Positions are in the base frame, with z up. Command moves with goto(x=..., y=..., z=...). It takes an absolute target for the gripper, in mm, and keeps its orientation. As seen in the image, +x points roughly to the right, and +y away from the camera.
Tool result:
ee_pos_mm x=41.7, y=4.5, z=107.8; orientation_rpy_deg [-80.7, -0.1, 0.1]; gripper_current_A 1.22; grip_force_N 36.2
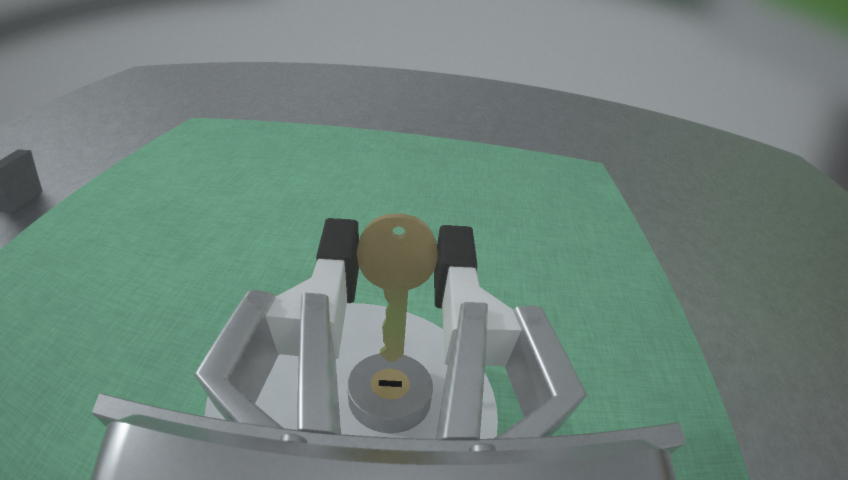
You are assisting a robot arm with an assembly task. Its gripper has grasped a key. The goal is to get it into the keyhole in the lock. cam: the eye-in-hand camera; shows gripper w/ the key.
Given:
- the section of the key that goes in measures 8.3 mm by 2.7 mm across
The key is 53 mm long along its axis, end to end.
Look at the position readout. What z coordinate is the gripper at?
107.8
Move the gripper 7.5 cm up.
goto(x=41.7, y=4.5, z=182.8)
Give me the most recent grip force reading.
36.2 N
